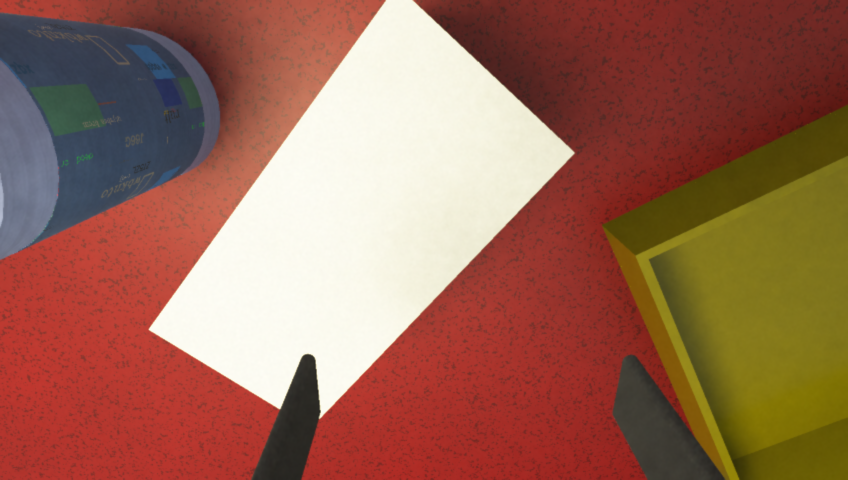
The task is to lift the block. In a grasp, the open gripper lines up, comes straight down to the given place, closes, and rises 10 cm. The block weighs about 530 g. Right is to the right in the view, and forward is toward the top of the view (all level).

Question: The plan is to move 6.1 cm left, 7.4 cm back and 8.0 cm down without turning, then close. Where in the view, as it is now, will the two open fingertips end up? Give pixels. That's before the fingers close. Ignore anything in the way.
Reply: [232, 401] and [378, 401]

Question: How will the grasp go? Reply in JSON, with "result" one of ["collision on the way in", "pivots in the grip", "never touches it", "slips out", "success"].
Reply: {"result": "never touches it"}

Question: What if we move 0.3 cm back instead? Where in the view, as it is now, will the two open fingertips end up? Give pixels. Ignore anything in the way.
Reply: [320, 394] and [614, 394]

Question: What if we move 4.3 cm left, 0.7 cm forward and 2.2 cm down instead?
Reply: [166, 303] and [417, 303]

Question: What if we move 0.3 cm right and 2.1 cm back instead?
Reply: [340, 458] and [615, 458]

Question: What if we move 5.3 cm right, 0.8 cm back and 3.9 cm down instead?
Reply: [524, 321] and [735, 322]

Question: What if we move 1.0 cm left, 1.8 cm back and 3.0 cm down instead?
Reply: [312, 365] and [531, 366]

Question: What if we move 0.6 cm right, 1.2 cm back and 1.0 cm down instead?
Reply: [357, 395] and [617, 396]

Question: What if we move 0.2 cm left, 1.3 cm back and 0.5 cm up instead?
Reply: [311, 449] and [608, 450]
